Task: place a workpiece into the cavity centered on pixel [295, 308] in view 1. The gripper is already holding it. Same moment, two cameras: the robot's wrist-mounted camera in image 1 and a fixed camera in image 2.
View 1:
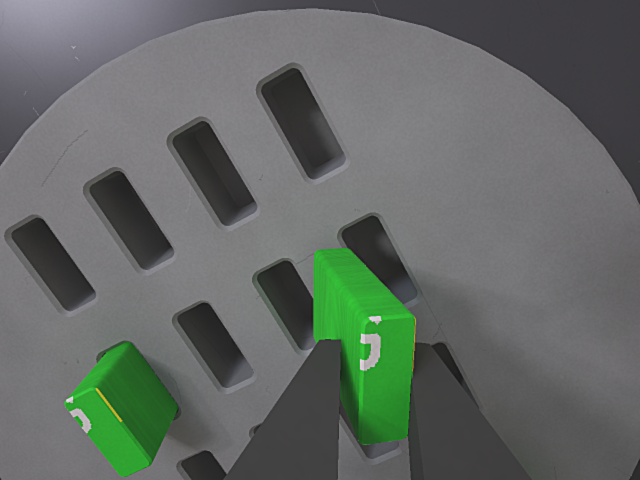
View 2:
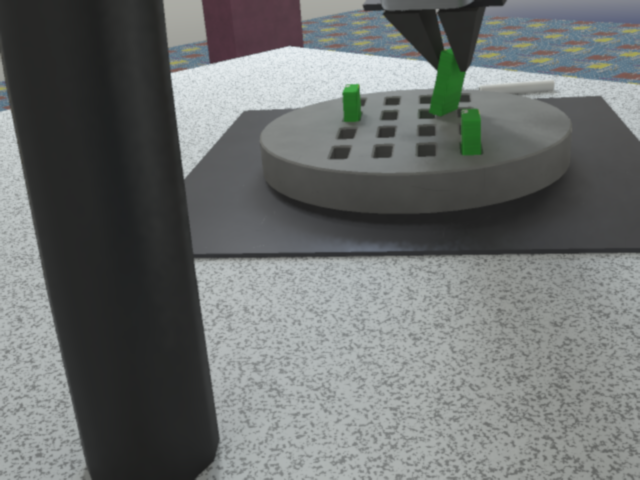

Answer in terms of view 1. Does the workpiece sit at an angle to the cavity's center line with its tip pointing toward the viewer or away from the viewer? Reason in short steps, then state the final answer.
Tip at (331, 294)
30 mm back along its center line: (360, 340)
If it were straight, that would be at (333, 345)
The difference has a component of 5.0 px toward the viewer
At about 3.71 px/mm, that's 5.0 / 3.71 = 1.3 mm
Its back end leans asin(1.3 / 30) = 2° that way, so its tip points away from the viewer
So: Away
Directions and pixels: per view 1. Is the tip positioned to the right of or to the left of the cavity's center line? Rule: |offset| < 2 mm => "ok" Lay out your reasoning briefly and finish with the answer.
Tip at (331, 294), cavity at (295, 308)
Gap along the axis ≈ 1.7 mm
Pushed straight in, it lands at (331, 292)
Its miss has a component of 35.3 px to the right
Scale that way ≈ 3.25 px/mm
Offset = 35.3 / 3.25 = 10.9 mm
So: Right
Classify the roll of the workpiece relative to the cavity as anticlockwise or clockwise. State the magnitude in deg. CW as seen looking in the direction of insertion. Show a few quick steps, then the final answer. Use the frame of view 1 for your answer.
Across its tip, its midline runs from (315, 295) to (348, 293)
Matched to the cavity, that would run from (317, 303) to (346, 285)
So it's rolled about 29° clockwise
So: Clockwise, 29 degrees
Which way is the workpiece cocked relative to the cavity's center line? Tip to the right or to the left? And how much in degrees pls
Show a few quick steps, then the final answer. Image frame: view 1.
Tip at (331, 294)
30 mm back along its center line: (360, 340)
If it were straight, that would be at (333, 345)
The difference has a component of 27.6 px to the right
At about 4.14 px/mm, that's 27.6 / 4.14 = 6.7 mm
Its back end leans asin(6.7 / 30) = 13° that way, so its tip points to the left
So: Left, 13 degrees
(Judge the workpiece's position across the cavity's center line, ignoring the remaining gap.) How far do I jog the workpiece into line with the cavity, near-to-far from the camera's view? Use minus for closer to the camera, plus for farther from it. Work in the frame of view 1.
+6.3 mm
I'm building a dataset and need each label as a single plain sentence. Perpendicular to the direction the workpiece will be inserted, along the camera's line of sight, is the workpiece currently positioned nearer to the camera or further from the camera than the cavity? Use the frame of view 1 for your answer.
It is positioned nearer to the camera.
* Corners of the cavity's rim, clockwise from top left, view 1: (253, 277), (288, 259), (335, 338), (301, 355)
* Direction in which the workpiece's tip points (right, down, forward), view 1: [-0.20, -0.23, 0.95]
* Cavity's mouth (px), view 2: (427, 113)
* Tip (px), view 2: (443, 110)
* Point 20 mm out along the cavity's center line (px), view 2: (426, 88)
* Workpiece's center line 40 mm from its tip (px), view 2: (454, 61)
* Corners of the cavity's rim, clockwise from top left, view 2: (419, 109), (435, 108), (435, 118), (419, 118)
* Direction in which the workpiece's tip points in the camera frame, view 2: [-0.13, 0.86, 0.49]
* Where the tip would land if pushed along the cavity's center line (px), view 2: (443, 113)
